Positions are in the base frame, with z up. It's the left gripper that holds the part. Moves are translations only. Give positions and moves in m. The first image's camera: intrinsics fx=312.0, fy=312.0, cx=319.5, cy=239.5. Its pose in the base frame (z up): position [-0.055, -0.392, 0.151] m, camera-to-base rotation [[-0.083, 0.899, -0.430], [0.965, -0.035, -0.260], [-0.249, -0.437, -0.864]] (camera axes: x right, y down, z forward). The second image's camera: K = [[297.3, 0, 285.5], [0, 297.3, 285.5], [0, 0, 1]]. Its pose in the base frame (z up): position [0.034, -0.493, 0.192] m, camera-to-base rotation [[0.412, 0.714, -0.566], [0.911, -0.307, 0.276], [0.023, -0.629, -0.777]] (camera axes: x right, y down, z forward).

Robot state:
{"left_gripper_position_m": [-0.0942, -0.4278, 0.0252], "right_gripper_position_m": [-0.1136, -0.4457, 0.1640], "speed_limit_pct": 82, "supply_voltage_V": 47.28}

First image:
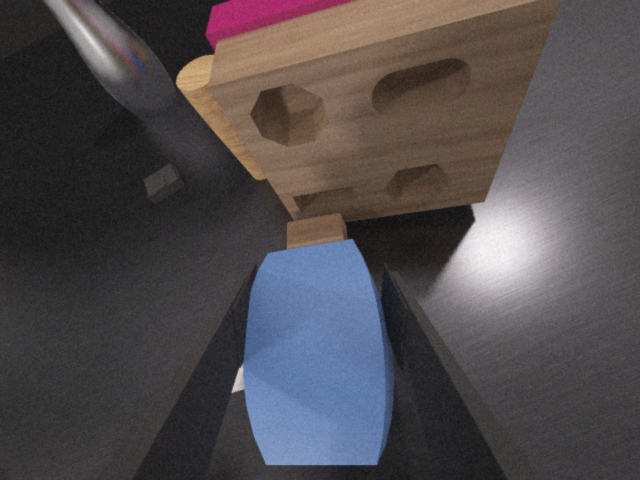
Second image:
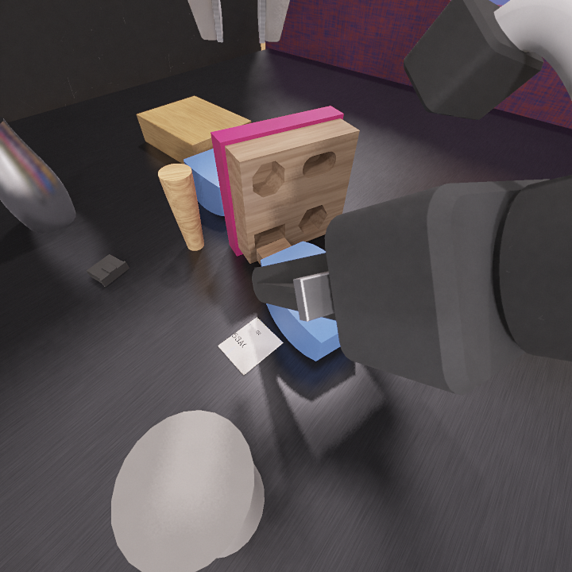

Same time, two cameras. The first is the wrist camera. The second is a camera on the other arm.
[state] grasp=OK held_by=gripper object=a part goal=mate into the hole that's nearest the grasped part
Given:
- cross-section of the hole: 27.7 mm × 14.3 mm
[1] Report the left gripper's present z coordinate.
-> 0.0252 m
